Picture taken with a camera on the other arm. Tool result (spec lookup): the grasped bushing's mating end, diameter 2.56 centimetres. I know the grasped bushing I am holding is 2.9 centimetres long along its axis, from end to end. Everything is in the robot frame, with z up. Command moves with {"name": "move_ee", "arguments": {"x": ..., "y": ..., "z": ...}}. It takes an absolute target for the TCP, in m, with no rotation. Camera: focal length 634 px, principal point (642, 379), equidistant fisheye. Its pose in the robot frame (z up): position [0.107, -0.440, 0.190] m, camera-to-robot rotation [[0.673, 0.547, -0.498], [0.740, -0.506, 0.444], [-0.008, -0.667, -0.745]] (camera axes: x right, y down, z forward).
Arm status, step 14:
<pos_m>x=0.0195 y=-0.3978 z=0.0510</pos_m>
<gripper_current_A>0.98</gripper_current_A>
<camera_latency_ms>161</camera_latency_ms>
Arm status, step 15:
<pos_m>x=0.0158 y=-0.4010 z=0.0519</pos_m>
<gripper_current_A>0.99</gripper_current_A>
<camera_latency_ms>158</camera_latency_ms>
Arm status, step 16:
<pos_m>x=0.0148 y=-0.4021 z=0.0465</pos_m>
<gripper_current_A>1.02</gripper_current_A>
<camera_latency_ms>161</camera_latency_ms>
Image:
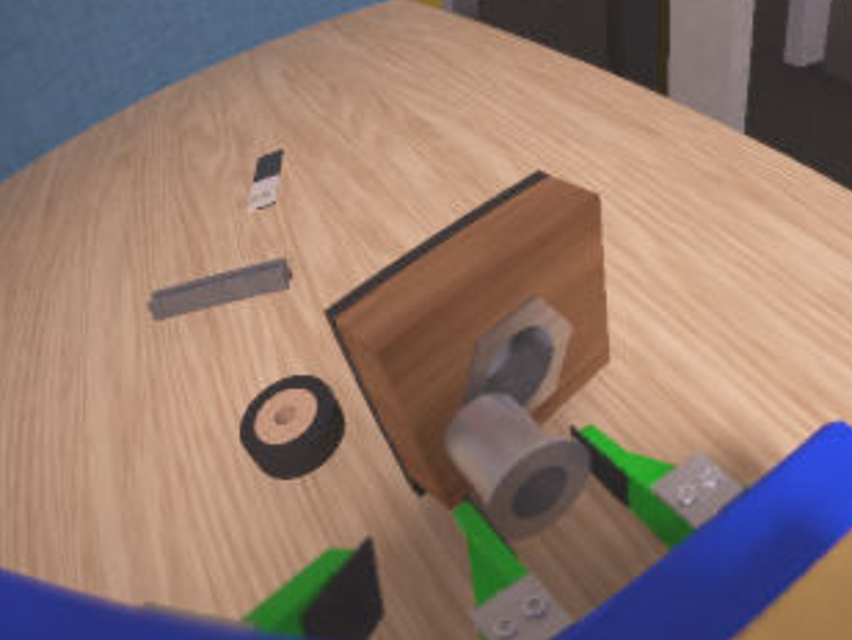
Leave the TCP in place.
{"name": "move_ee", "arguments": {"x": 0.0148, "y": -0.4021, "z": 0.0465}}
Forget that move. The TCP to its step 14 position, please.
{"name": "move_ee", "arguments": {"x": 0.0195, "y": -0.3978, "z": 0.0510}}
